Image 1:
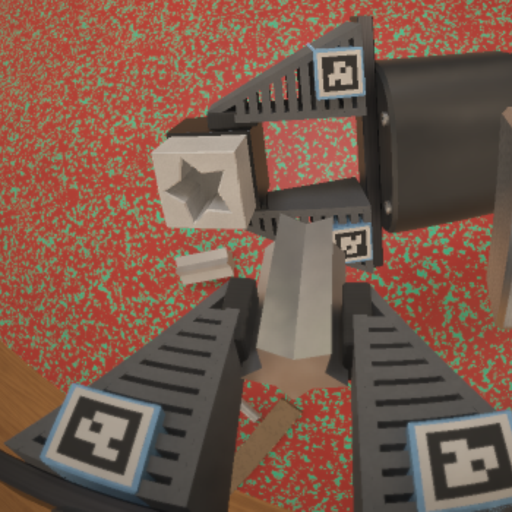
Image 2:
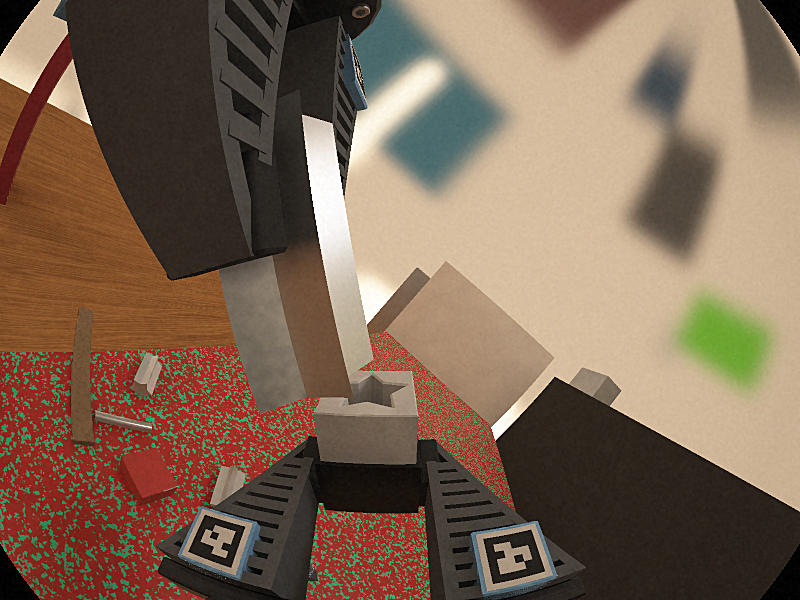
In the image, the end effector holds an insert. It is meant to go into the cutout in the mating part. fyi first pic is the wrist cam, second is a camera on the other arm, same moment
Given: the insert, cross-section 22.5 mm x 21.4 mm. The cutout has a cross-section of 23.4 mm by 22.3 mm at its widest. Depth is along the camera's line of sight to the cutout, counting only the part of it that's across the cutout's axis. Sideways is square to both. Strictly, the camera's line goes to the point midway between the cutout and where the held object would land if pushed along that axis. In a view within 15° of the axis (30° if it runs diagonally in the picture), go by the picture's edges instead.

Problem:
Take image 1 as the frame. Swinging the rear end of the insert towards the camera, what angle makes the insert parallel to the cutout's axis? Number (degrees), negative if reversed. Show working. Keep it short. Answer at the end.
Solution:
Leading end at (305, 241)
30 mm back along its center line: (297, 327)
If it were straight, that would be at (295, 311)
The difference has a component of 15.6 px away from the camera
At about 3.33 px/mm, that's 15.6 / 3.33 = 4.7 mm
Its rear end leans asin(4.7 / 30) = 9° that way, so its leading end points towards the camera
Answer: 9
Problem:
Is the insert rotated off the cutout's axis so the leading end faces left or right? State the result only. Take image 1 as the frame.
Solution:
left
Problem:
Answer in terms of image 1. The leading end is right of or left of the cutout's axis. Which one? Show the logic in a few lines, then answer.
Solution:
Leading end at (305, 241), cutout at (197, 192)
Gap along the axis ≈ 21.1 mm
Pushed straight in, it lands at (310, 207)
Its miss has a component of 109.9 px right
Scale that way ≈ 3.1 px/mm
Offset = 109.9 / 3.1 = 35.5 mm
Answer: right
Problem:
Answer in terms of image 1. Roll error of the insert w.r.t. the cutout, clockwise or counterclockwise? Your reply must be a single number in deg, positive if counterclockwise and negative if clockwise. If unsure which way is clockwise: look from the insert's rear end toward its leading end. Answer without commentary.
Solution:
10
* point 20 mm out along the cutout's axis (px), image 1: (177, 220)
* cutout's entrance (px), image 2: (369, 389)
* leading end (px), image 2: (311, 379)
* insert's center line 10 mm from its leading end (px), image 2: (296, 323)
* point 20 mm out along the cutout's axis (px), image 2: (367, 327)
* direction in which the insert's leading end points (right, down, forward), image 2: [0.17, 0.97, 0.17]
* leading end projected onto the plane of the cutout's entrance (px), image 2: (324, 471)
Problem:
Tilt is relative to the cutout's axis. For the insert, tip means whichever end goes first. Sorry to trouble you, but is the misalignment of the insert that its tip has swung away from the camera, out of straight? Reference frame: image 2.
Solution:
No
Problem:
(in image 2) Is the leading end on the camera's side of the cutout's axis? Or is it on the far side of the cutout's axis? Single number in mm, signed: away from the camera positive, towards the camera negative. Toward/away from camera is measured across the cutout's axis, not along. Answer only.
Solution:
-35.3
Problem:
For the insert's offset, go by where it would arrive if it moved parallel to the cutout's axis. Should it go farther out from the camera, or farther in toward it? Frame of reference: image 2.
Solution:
Farther out from the camera, 35.3 mm.
